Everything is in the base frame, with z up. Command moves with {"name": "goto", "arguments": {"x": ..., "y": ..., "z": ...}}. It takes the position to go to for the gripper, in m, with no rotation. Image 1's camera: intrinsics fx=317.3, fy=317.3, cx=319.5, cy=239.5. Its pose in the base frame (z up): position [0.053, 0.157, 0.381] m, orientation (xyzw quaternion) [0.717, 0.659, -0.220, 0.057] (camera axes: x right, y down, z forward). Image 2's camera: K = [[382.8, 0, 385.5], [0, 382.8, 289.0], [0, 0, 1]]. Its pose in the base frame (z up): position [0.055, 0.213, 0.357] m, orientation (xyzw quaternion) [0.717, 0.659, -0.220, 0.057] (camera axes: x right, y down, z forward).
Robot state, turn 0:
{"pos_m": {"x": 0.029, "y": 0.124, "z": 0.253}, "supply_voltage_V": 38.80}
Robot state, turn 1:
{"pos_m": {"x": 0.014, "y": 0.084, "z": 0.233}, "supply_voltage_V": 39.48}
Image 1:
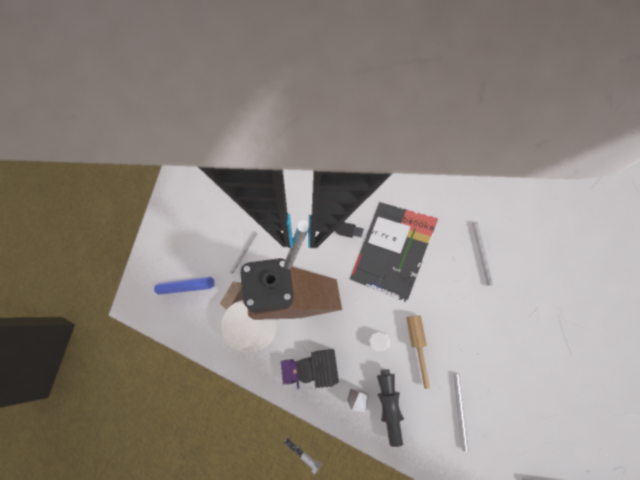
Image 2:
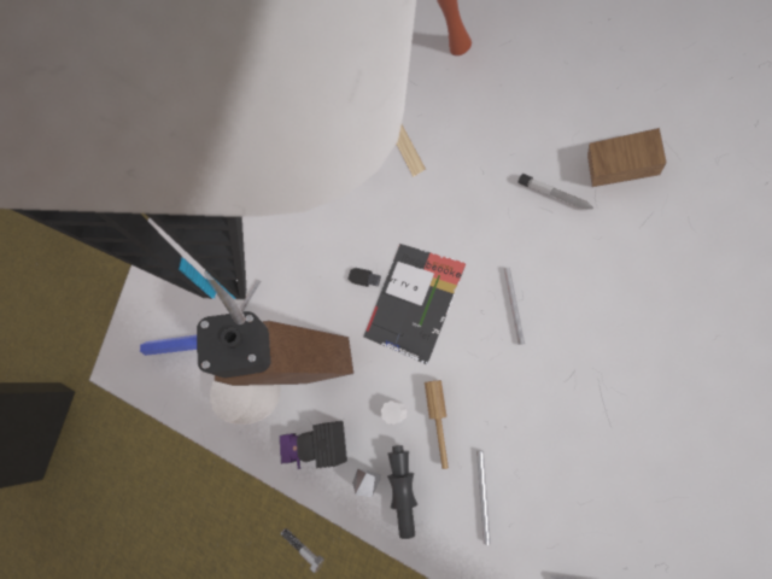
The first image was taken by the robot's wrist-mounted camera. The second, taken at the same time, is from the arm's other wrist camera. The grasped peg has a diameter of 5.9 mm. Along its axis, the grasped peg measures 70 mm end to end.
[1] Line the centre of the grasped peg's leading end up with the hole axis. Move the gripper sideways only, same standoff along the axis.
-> {"name": "goto", "arguments": {"x": 0.018, "y": 0.073, "z": 0.240}}

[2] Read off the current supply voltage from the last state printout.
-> 39.48 V
